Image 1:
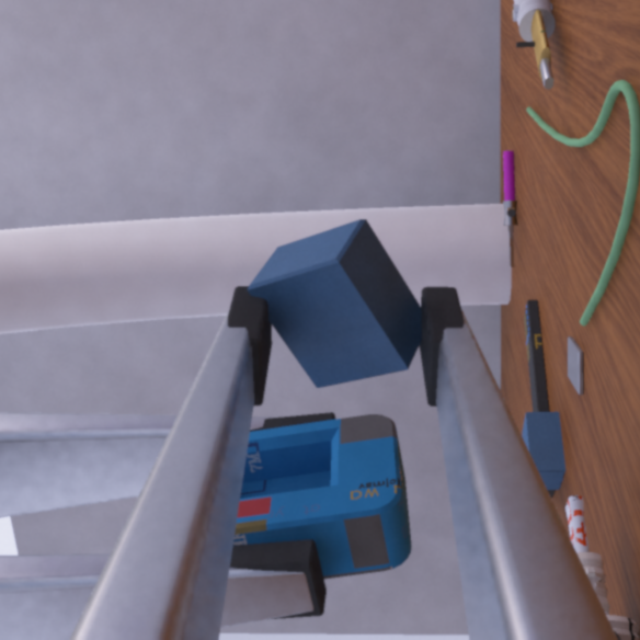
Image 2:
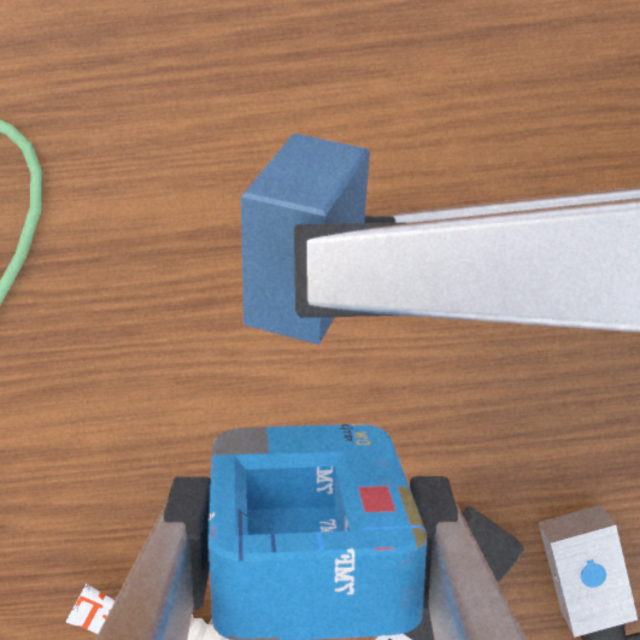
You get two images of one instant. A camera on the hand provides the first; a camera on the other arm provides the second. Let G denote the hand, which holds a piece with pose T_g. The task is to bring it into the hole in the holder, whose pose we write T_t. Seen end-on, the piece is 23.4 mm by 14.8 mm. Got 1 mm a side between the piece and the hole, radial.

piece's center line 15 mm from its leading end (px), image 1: x=338, y=302
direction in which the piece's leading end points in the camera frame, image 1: [0.50, 0.79, 0.36]
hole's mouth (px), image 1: x=274, y=464
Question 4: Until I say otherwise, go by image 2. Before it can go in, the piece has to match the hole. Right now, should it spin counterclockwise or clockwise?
counterclockwise
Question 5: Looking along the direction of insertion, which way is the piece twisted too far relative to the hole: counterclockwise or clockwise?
clockwise
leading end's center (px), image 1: x=374, y=357
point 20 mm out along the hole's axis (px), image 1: x=255, y=390
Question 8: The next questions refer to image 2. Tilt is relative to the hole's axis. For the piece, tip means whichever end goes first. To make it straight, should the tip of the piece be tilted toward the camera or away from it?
The tip should be tilted 20° toward the camera.
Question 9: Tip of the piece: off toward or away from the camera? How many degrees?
Away, 20°
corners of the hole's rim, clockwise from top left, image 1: x=224, y=449, x=330, y=433, x=328, y=480, x=214, y=496
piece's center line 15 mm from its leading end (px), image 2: x=306, y=234
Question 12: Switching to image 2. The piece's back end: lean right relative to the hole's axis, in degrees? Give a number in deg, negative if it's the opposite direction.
1
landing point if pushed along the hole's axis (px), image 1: x=393, y=457
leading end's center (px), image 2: x=303, y=301
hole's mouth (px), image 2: x=294, y=490
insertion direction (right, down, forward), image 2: [-0.01, 0.92, 0.39]
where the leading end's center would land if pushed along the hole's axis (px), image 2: x=304, y=426
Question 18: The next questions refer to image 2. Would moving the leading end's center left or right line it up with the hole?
left
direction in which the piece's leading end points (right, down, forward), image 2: [-0.04, 0.73, 0.68]
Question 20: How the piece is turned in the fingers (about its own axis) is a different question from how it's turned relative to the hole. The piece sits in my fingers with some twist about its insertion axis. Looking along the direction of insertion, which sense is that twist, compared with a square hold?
Clockwise
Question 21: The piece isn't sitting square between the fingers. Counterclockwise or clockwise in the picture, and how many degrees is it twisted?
Clockwise, 25°
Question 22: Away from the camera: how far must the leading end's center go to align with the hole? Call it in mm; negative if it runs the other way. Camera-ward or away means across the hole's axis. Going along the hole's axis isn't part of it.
-27.3
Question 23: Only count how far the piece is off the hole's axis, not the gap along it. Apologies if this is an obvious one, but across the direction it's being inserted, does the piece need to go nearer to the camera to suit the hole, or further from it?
nearer
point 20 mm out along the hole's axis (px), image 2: x=294, y=383
